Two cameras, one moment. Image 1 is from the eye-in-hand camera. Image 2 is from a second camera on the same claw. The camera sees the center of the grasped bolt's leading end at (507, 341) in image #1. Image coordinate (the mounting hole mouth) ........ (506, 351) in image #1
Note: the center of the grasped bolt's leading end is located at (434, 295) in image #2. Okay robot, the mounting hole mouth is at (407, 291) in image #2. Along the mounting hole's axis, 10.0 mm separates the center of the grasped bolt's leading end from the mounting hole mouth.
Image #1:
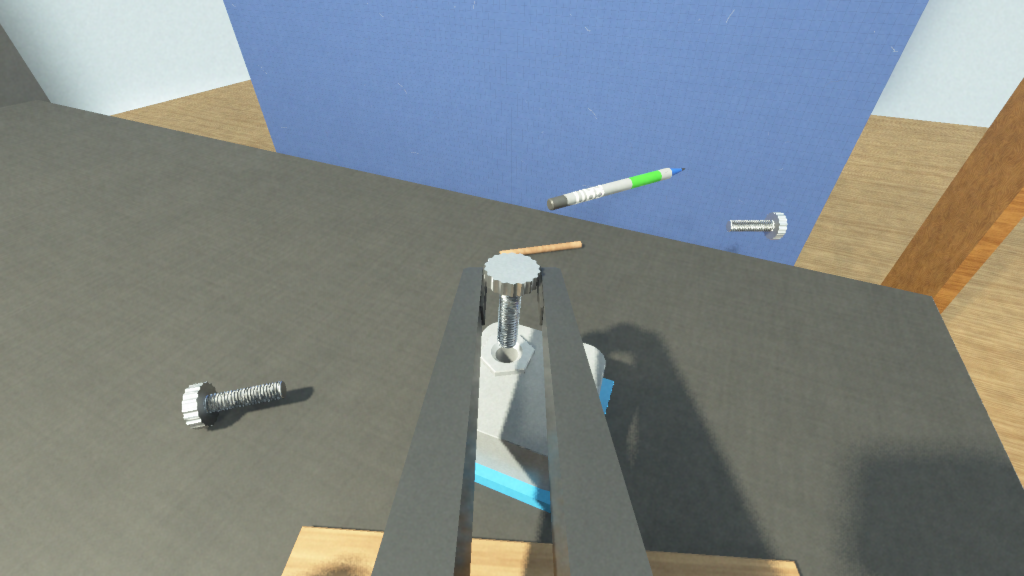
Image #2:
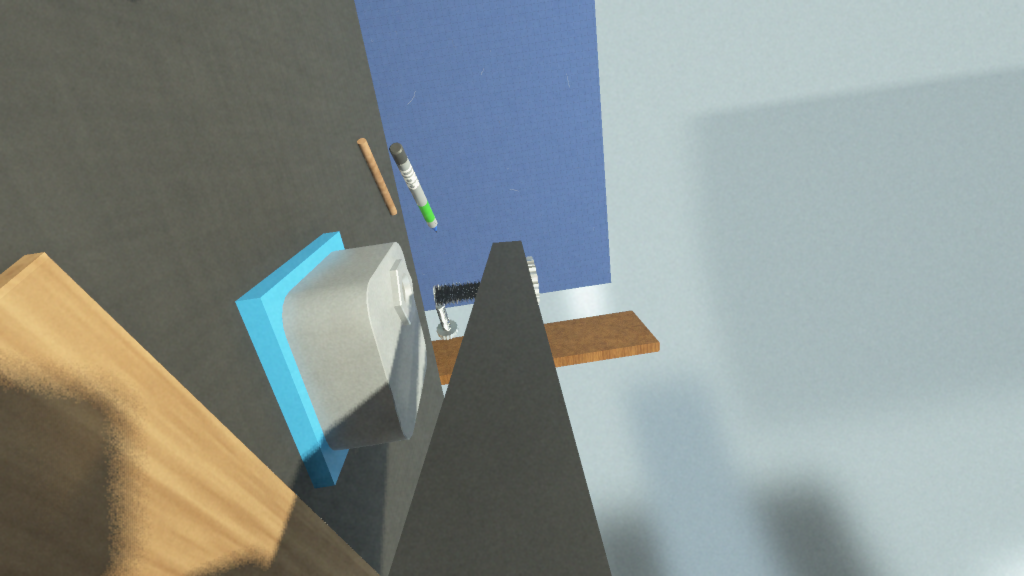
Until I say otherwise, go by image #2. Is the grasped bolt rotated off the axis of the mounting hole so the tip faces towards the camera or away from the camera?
Towards
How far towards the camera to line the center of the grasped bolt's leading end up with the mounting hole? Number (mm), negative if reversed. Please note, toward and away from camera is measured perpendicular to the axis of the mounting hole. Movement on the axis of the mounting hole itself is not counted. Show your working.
Image #2: tip at (434, 295), mounting hole at (407, 291)
Image #1: tip at (507, 341), mounting hole at (506, 351)
Let g be the gap along the axis, d the offset away from image #2's camera, and s the offset downward in image #2
s ≈ 3.0 mm
In image #2 it looks 9.1 mm out along the axis: 0.97 g + 0.22 d = 9.1
In image #1 it looks 0.1 mm across the axis (right is positive): 0.71 d + 0.71 s = 0.1
Solving: g = 10.0 mm, d = -2.9 mm
Answer: -2.9
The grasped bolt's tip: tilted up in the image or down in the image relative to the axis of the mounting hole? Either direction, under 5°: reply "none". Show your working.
Tip at (434, 295)
30 mm back along its center line: (520, 284)
If it were straight, that would be at (520, 282)
The difference has a component of 1.8 px down in the image
At about 2.85 px/mm, that's 1.8 / 2.85 = 0.6 mm
Its rear end leans asin(0.6 / 30) = 1° that way, so its tip points up in the image
Answer: none
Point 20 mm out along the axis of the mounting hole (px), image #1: (506, 315)
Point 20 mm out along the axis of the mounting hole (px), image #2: (463, 282)
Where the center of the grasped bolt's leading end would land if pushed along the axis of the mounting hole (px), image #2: (406, 300)
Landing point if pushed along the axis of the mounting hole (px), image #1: (507, 358)
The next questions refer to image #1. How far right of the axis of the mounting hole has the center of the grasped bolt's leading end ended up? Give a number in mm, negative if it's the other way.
0.1
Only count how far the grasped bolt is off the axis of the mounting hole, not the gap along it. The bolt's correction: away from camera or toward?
Away from the camera.
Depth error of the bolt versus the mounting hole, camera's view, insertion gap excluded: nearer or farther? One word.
nearer
